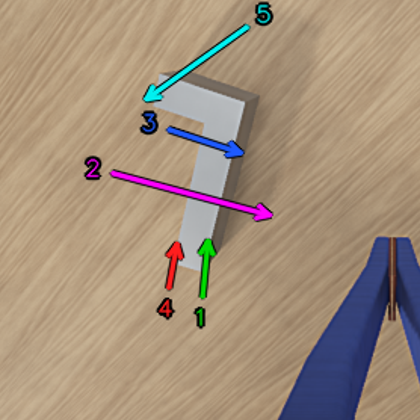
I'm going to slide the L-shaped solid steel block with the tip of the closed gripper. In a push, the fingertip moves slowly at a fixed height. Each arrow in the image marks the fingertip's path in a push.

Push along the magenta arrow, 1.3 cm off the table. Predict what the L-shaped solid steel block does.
It slides, and turns counterclockwise by about 50° (seen from above).

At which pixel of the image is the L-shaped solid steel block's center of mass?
[211, 163]

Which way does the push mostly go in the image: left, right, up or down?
right

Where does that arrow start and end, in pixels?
From [113, 173] to [269, 215]
